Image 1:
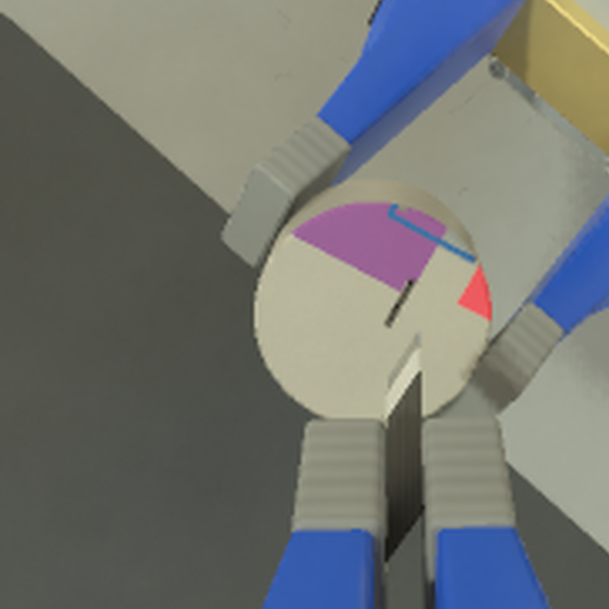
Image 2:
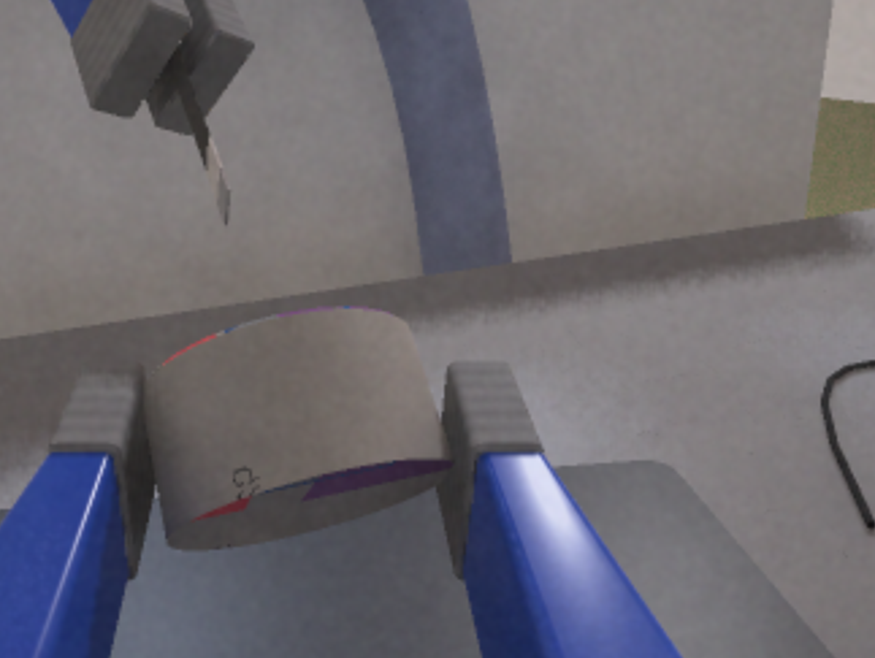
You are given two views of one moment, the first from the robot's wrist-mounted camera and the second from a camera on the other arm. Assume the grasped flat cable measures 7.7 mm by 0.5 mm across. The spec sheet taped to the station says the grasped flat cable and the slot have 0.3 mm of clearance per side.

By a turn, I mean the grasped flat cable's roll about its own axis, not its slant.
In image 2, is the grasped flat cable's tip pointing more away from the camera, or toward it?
toward

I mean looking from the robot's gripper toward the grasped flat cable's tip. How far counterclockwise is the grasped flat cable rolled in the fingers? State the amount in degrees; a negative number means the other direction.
-30

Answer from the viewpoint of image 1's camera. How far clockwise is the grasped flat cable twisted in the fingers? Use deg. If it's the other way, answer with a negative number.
30

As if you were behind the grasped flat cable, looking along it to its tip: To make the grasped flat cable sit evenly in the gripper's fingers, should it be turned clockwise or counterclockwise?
counterclockwise

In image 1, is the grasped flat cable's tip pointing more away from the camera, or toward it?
away
